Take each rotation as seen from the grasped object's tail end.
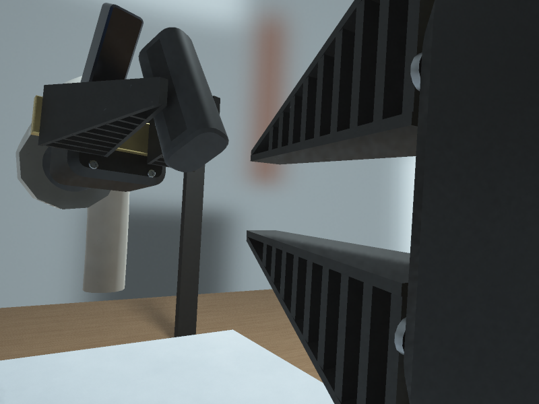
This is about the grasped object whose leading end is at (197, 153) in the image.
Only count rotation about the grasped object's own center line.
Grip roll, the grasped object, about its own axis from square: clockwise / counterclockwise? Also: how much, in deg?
counterclockwise, 19°
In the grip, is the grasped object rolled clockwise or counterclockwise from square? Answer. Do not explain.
counterclockwise
